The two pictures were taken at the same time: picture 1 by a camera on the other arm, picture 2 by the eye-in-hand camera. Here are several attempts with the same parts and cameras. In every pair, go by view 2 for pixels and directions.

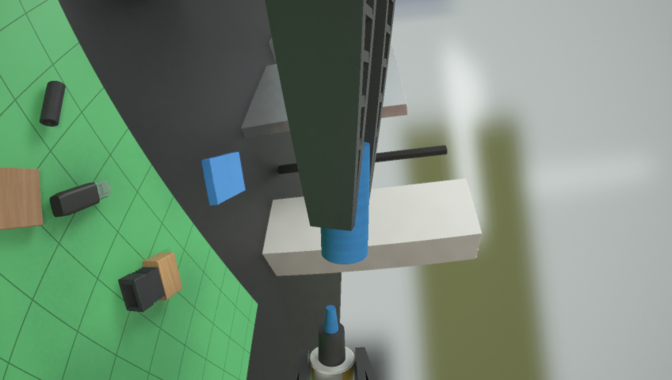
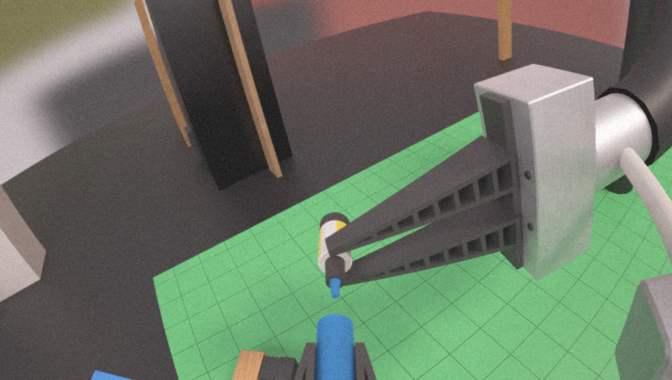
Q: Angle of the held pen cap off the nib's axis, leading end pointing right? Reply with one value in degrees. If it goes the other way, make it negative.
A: 0
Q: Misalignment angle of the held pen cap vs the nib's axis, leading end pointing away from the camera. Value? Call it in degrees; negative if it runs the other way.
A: 0
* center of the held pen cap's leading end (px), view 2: (335, 325)

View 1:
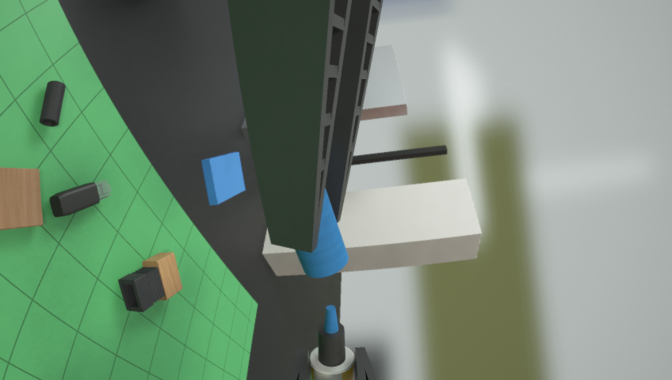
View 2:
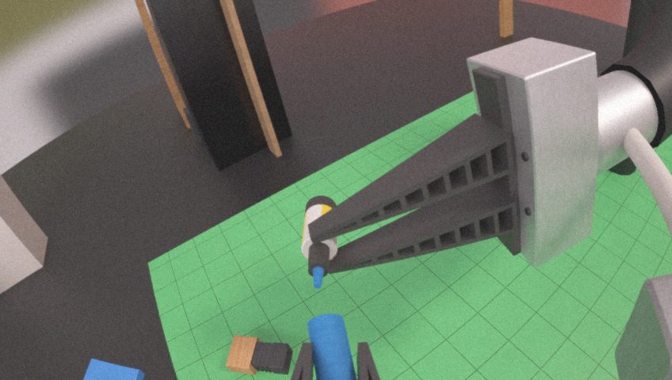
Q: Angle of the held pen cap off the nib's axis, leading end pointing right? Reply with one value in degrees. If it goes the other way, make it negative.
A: -11
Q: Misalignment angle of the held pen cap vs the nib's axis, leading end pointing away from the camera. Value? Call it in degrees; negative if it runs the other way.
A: -13
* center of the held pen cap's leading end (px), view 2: (325, 321)

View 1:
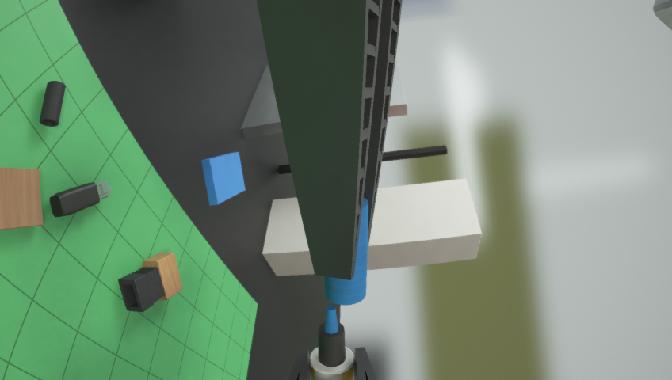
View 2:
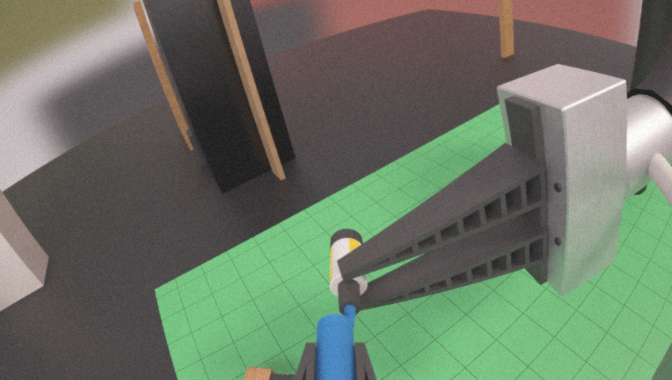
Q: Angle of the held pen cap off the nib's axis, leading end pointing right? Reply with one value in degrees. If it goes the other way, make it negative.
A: 0
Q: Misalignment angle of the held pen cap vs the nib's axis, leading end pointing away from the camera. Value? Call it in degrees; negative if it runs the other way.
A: 0
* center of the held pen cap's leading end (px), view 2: (335, 325)

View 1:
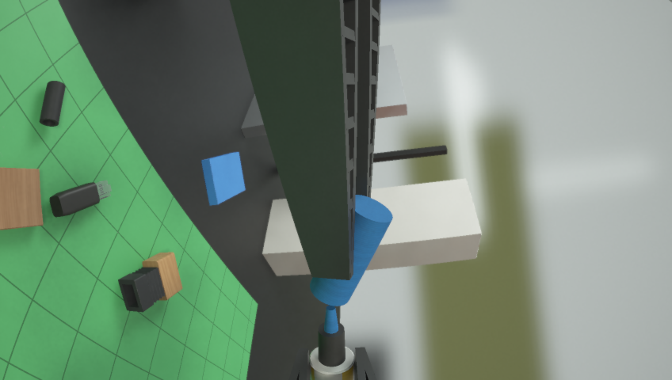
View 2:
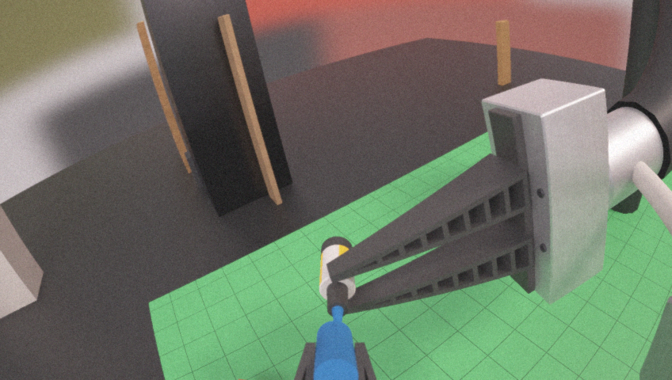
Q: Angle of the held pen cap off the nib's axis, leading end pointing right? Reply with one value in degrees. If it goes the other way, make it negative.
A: -1
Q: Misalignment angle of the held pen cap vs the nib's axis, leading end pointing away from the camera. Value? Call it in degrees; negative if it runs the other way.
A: 23
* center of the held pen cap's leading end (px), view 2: (334, 336)

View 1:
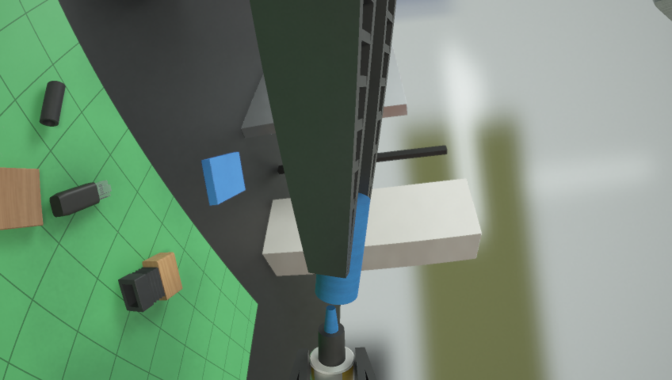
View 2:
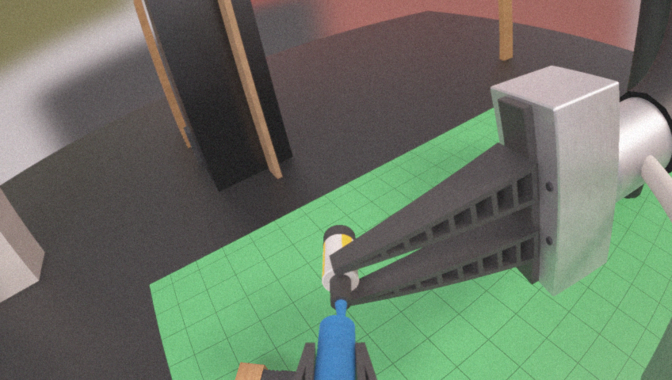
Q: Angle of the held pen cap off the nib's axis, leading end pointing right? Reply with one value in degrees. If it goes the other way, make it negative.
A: 2
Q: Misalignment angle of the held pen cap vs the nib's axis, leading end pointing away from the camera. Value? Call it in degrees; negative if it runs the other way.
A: 5
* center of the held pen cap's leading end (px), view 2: (337, 327)
